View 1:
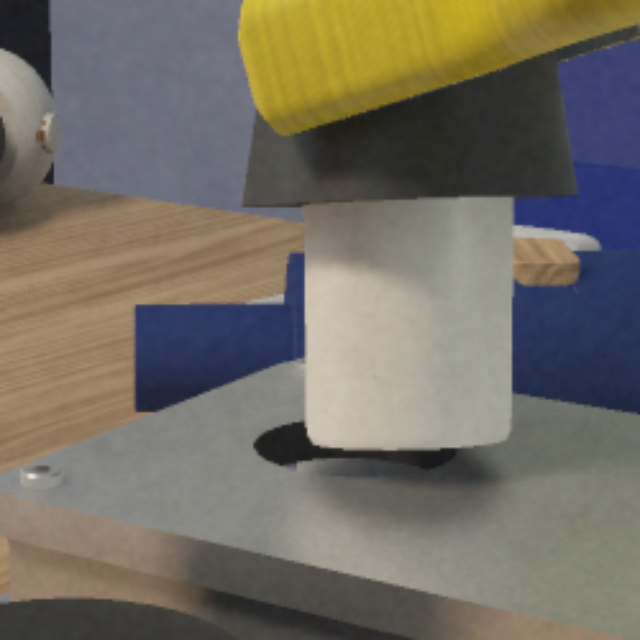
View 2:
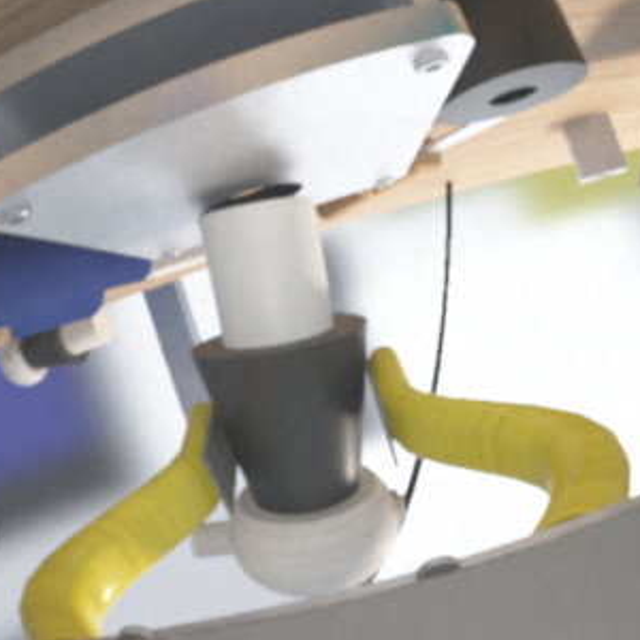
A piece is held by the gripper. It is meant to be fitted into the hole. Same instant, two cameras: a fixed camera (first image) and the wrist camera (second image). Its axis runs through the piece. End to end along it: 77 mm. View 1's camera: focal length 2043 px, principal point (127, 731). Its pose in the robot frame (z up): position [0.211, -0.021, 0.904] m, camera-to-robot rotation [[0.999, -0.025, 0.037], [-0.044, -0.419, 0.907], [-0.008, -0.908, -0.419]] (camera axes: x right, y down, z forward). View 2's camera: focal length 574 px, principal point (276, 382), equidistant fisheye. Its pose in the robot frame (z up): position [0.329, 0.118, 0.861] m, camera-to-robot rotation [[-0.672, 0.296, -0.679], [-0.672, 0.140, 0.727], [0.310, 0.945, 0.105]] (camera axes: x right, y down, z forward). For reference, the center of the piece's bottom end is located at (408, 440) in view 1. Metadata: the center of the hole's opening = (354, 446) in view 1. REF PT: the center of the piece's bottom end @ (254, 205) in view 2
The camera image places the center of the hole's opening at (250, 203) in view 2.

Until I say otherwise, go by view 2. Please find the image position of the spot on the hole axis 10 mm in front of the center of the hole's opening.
(266, 249)

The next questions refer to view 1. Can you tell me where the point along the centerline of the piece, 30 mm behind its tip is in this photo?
(408, 153)

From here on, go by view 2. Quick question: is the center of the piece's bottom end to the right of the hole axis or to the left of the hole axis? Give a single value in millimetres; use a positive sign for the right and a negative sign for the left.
+0.5

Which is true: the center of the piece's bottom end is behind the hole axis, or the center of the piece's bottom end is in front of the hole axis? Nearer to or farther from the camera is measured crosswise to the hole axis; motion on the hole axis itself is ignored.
In front

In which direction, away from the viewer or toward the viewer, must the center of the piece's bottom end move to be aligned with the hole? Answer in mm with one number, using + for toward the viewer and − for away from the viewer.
-7.4

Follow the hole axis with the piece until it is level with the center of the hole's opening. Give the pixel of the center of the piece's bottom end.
(250, 195)

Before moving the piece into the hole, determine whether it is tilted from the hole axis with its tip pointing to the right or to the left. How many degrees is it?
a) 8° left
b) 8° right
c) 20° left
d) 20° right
b

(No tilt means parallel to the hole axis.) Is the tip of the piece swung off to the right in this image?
Yes.

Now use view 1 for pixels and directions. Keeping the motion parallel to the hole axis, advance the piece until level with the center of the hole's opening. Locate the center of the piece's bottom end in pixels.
(407, 460)

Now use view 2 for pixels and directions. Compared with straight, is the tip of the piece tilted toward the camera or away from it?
The tip is tilted 9° toward the camera.

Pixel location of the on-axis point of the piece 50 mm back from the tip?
(299, 449)

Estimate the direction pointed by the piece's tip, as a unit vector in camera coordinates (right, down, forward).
[-0.18, -0.95, -0.26]

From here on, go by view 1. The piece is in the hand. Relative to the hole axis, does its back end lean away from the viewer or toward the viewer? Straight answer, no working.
Away

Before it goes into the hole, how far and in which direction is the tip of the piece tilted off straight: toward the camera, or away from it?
11° toward the camera

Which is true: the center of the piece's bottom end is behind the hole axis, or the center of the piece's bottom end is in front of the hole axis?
In front

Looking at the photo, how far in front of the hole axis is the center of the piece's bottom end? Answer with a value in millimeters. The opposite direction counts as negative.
+4.5
